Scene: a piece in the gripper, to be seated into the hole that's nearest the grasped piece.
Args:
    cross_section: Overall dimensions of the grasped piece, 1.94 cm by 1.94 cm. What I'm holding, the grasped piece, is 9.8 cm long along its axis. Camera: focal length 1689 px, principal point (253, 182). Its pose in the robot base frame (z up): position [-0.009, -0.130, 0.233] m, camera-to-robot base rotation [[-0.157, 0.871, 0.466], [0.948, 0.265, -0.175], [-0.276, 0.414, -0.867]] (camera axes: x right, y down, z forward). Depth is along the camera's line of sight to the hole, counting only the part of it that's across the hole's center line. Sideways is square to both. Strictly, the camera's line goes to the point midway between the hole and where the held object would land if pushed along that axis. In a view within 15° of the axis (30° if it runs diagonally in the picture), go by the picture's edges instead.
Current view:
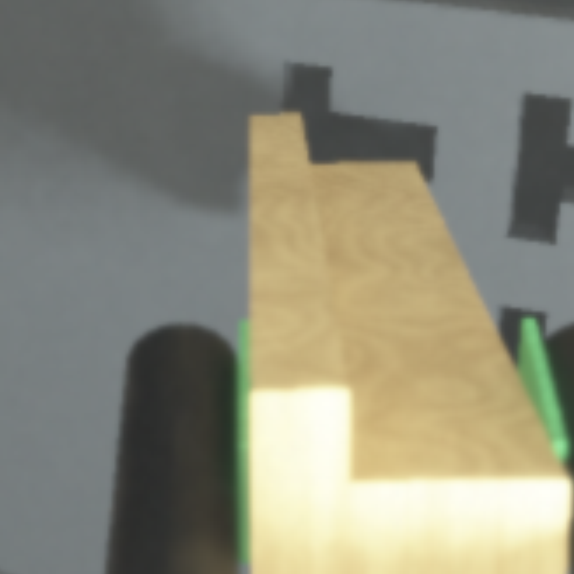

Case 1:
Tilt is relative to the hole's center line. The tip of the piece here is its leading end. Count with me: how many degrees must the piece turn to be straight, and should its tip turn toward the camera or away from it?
19 degrees, toward the camera.
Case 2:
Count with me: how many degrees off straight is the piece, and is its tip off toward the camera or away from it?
19 degrees, away from the camera.
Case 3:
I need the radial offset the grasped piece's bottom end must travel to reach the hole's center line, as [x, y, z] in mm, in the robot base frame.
[-1.0, -0.2, 0.0]
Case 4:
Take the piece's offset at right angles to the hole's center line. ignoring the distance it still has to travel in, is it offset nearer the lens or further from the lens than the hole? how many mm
further from the lens, 0.9 mm
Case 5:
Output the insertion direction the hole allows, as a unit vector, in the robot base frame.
[0.00, 0.00, -1.00]
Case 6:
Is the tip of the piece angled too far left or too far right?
Too far left
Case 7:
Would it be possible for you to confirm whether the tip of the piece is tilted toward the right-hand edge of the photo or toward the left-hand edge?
It is tilted toward the left-hand edge.
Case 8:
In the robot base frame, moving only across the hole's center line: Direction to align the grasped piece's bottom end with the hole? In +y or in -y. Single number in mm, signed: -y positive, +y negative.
0.2
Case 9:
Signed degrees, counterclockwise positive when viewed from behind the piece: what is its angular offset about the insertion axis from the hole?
+4
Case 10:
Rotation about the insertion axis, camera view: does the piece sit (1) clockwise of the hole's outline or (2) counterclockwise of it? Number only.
2
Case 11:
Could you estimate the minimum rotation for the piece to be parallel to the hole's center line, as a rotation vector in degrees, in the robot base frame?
[13, 16, 0]
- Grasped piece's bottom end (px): (332, 195)
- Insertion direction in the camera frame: [0.28, -0.41, 0.87]
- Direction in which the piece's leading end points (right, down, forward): [0.00, -0.21, 0.98]
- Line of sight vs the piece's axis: 13°
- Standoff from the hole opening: 12.9 mm
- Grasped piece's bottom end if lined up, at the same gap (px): (333, 187)
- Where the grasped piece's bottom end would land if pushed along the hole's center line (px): (357, 151)
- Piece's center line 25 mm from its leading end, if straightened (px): (277, 294)
